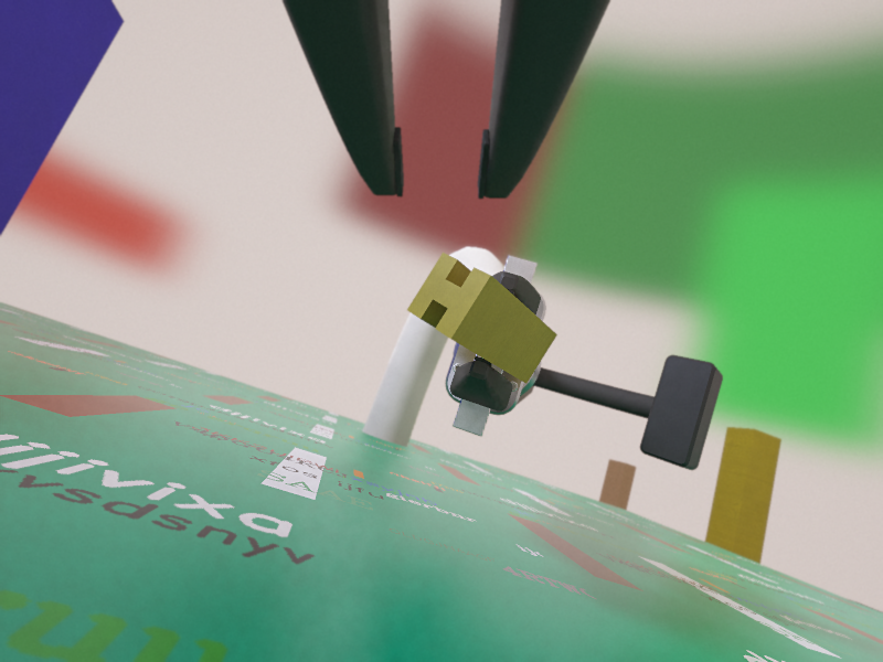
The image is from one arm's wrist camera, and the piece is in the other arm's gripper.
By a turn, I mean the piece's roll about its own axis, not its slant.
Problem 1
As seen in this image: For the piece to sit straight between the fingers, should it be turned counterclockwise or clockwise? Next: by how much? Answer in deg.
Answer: counterclockwise, 15.4 degrees

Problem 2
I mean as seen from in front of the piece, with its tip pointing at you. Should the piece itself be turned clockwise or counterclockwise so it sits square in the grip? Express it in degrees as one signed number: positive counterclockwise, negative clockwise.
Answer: 15.4

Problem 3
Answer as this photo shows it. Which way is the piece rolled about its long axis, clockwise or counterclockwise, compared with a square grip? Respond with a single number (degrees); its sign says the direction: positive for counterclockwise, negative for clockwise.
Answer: -15.4

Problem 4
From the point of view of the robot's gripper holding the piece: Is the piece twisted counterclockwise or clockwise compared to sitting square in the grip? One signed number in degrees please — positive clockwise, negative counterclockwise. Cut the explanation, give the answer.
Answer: -15.4
